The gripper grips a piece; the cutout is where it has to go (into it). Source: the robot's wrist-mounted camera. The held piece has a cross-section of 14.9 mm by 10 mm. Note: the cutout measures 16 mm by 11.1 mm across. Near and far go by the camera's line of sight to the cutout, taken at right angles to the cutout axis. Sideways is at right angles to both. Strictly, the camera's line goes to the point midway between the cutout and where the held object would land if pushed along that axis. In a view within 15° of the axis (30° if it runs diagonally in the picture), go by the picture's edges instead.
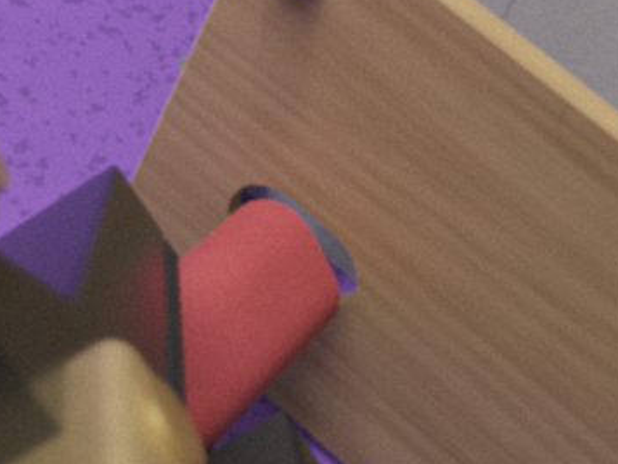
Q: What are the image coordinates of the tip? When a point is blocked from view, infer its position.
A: [285, 265]
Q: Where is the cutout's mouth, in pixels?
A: [290, 246]
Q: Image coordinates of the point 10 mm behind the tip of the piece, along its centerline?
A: [233, 314]
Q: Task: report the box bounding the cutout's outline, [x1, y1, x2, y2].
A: [228, 184, 356, 305]
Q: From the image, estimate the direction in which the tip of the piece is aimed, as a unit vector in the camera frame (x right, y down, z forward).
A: [0.57, -0.49, 0.67]
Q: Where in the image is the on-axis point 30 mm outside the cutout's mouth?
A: [109, 431]
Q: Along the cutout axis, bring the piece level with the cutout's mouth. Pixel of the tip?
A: [297, 252]
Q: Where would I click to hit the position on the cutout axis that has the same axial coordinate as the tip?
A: [278, 259]
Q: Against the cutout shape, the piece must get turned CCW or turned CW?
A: CCW
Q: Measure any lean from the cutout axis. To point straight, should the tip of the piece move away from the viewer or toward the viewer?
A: toward
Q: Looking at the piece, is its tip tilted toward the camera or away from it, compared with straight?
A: away
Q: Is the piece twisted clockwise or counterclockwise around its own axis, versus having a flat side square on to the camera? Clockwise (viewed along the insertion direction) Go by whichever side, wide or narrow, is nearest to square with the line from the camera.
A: clockwise
